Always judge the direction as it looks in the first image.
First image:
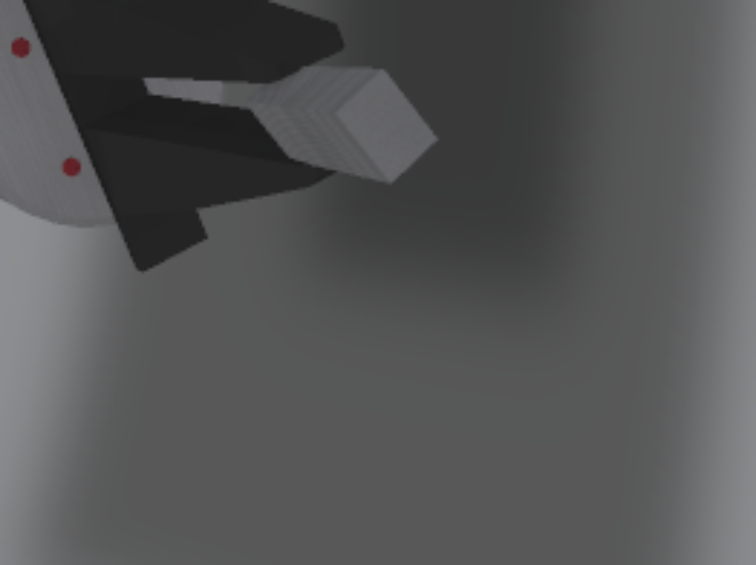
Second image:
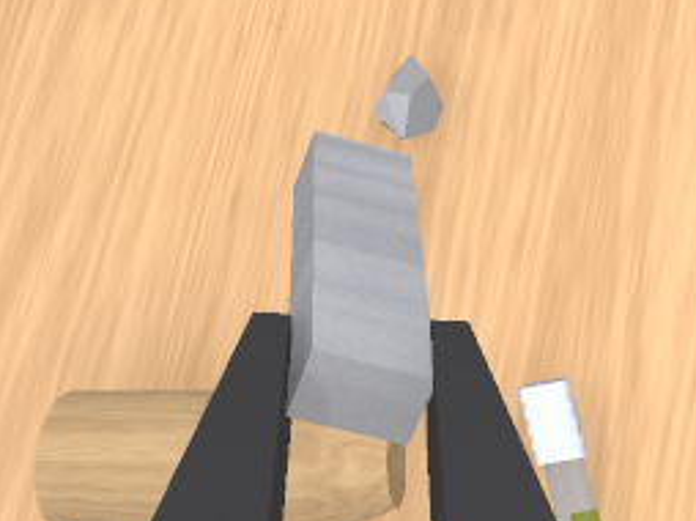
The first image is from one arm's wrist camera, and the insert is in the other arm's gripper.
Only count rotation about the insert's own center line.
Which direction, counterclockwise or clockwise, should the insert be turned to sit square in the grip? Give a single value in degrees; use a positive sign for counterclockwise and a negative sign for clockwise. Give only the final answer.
-17
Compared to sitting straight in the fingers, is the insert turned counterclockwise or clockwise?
counterclockwise
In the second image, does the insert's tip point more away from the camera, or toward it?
away
